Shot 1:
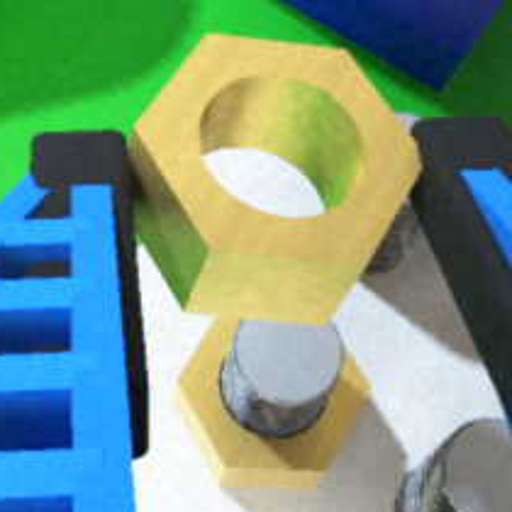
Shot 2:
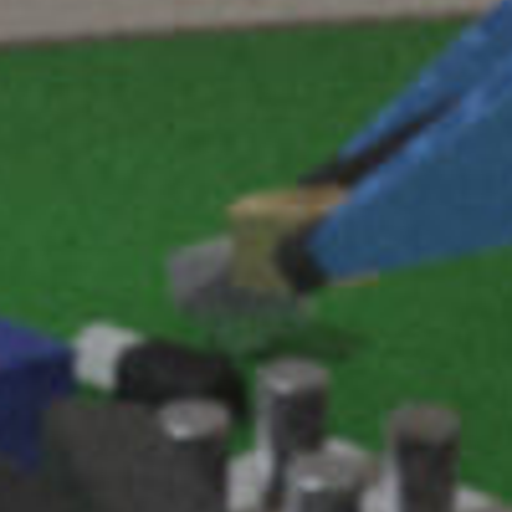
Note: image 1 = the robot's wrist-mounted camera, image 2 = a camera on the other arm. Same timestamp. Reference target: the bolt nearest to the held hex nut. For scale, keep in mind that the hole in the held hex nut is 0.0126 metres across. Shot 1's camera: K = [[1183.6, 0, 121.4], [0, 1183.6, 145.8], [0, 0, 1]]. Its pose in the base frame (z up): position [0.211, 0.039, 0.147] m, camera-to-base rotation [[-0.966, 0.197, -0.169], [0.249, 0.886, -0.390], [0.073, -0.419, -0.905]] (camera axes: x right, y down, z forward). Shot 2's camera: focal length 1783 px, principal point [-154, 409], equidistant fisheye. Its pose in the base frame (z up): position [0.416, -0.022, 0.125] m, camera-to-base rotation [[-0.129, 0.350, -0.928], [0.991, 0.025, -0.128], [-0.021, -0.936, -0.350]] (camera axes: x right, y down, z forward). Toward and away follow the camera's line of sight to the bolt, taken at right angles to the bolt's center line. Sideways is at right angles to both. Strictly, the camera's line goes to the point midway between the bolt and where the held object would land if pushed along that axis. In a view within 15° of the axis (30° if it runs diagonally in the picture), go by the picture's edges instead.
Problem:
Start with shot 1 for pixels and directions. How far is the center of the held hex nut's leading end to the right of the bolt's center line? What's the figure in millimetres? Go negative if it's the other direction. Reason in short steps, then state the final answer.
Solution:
Leading end at [250, 213], bolt at [288, 349]
Gap along the axis ≈ 31.6 mm
Pushed straight on, it lands at [218, 336]
Its miss has a component of 70.8 px left
Scale that way ≈ 9.72 px/mm
Offset = 70.8 / 9.72 = 7.3 mm
Answer: -7.3
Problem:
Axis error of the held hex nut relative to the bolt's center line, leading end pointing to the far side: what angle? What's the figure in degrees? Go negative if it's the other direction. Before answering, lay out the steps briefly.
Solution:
If it were straight, the held hex nut would be seen about 25° from end-on
It's seen about 34° from end-on
Its back end leans 34 - 25 = 9° to the far side, so its leading end points to the near side
Answer: -9
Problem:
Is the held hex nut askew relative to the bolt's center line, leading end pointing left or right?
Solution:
Left
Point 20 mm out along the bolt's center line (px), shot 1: [319, 281]
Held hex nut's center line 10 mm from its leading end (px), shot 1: [281, 144]
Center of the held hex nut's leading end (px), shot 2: [312, 275]
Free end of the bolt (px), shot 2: [325, 467]
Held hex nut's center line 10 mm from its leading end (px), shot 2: [306, 201]
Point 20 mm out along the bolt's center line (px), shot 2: [328, 337]
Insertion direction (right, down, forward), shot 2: [0.08, 0.92, 0.39]
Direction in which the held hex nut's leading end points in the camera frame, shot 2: [0.14, 0.96, 0.23]
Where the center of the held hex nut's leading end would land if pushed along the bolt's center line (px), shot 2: [308, 488]
